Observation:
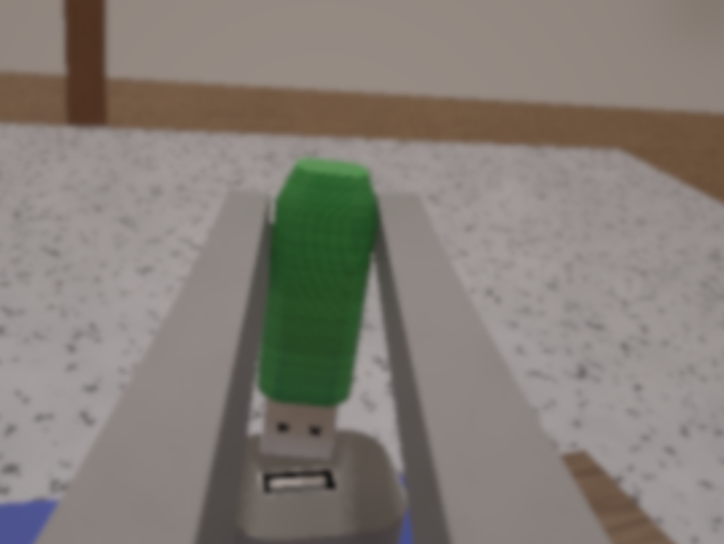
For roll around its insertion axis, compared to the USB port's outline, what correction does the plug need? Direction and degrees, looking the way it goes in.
Counterclockwise 12°
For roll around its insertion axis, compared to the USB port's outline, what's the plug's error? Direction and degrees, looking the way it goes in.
Clockwise 12°
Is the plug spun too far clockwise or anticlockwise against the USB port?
clockwise
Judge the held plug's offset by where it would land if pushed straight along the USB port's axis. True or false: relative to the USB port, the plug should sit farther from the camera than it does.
False
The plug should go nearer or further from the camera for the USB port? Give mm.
Nearer, 2 mm.
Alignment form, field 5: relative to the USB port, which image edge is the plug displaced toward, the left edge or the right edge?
Left edge
